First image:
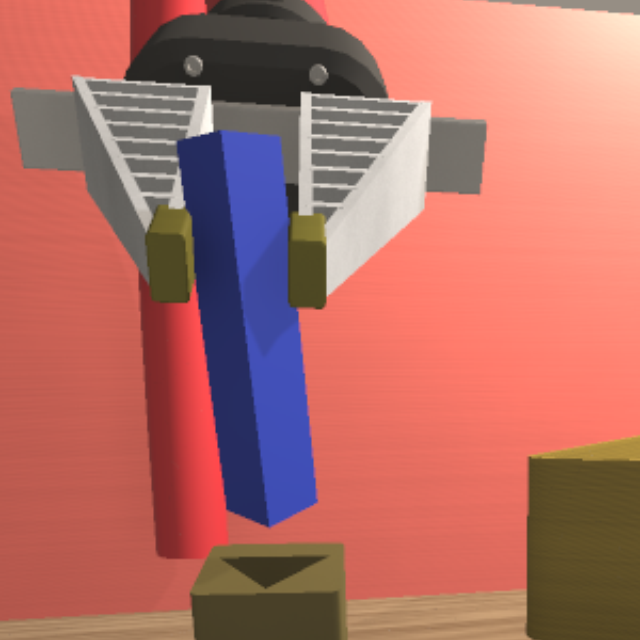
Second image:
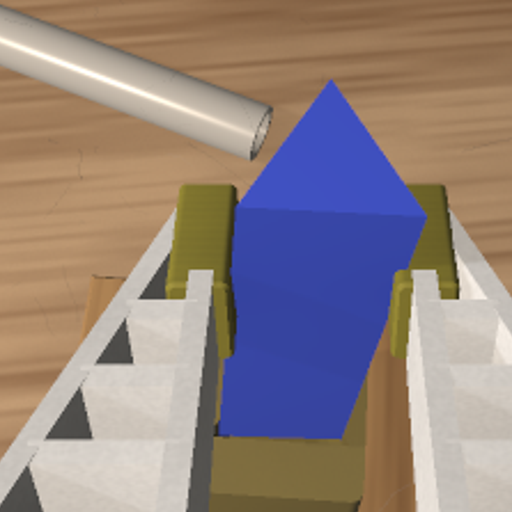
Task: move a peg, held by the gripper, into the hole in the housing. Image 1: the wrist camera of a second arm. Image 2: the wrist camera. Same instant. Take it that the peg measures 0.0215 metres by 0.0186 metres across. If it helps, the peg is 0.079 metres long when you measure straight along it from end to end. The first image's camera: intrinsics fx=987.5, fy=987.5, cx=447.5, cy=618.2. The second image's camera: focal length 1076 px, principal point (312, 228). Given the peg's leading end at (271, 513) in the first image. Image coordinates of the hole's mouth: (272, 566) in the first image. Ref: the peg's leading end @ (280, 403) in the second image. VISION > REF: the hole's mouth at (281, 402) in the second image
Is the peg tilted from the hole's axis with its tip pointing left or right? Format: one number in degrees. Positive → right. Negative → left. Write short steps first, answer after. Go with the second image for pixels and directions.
Tip at (280, 403)
50 mm back along its center line: (307, 278)
If it were straight, that would be at (288, 277)
The difference has a component of 19.3 px right
At about 7.28 px/mm, that's 19.3 / 7.28 = 2.7 mm
Its back end leans asin(2.7 / 50) = 3° that way, so its tip points left
Final answer: -3
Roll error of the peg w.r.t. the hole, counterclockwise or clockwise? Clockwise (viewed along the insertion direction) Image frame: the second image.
Counterclockwise
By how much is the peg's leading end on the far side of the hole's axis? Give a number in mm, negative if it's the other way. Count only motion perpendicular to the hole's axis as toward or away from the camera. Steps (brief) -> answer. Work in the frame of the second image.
The second image: tip at (280, 403), hole at (281, 402)
The first image: tip at (271, 513), hole at (272, 566)
Let g be the gap along the axis, d the offset away from the second image's camera, and s the offset to the right in the second image
s ≈ -0.1 mm
In the second image it looks -0.3 mm out along the axis: 0.35 g + 0.94 d = -0.3
In the first image it looks 12.4 mm out along the axis: 0.95 g - 0.31 d + 0.03 s = 12.4
Solving: g = 11.5 mm, d = -4.6 mm
Final answer: -4.6
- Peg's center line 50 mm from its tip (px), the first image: (244, 286)
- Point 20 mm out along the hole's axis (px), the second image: (284, 361)
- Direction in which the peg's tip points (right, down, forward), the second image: [-0.10, 0.49, 0.87]
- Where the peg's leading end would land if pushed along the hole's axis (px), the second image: (279, 425)
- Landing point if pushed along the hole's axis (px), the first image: (274, 560)
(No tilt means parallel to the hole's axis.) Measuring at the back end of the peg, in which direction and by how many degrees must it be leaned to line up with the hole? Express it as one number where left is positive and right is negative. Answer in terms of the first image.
-3°
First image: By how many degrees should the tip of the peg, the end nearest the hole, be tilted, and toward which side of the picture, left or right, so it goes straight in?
3° to the left
